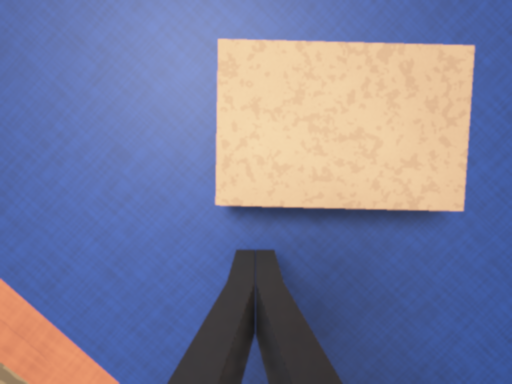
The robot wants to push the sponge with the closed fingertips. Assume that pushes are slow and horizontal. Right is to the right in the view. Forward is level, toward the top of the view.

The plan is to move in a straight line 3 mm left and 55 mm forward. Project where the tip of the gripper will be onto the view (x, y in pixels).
[248, 139]

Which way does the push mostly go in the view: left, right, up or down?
up

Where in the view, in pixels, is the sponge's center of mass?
[335, 130]

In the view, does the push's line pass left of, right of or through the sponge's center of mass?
Left of it

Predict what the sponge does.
It slides, and turns clockwise by about 30° (seen from above).
